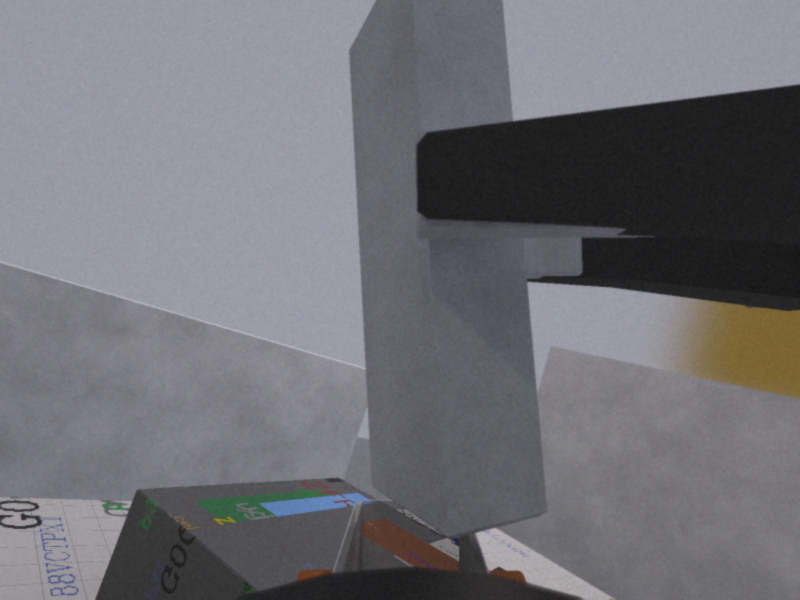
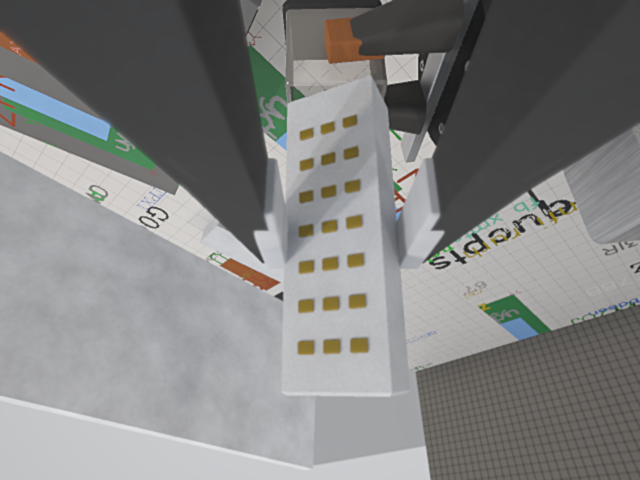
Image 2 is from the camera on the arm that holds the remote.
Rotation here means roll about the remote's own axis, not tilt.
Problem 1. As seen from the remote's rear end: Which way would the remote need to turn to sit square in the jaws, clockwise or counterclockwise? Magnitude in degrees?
clockwise, 26°
